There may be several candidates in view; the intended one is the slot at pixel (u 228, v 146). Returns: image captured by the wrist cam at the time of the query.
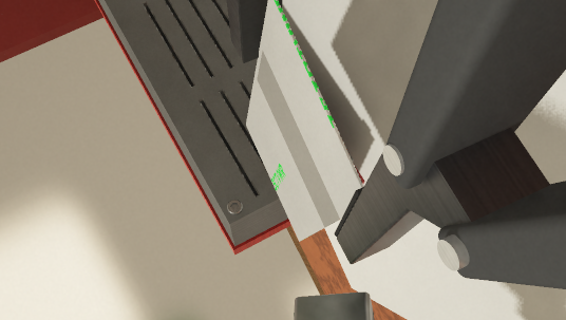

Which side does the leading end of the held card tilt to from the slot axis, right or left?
left
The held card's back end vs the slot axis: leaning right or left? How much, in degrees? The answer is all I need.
5 degrees right
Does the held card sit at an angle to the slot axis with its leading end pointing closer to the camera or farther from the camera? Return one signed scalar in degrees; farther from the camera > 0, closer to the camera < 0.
11
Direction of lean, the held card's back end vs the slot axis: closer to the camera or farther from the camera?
closer
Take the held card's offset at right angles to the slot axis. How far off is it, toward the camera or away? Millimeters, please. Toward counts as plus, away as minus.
+24.1 mm
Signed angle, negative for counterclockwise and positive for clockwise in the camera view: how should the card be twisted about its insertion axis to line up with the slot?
-4°
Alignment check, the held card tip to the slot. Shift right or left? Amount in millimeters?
18.4 mm left
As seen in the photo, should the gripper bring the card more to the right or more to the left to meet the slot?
It should bring it more to the left.
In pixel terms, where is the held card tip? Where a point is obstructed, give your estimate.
(273, 182)
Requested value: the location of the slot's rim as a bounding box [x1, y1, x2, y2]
[200, 100, 257, 194]
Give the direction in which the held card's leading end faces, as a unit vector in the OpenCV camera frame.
[-0.11, 0.07, 0.99]
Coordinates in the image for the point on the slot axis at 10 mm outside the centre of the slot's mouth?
(226, 134)
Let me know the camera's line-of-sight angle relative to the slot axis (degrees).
29
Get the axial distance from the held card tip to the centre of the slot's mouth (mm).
10.6
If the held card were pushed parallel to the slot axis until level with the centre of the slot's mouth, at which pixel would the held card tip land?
(272, 192)
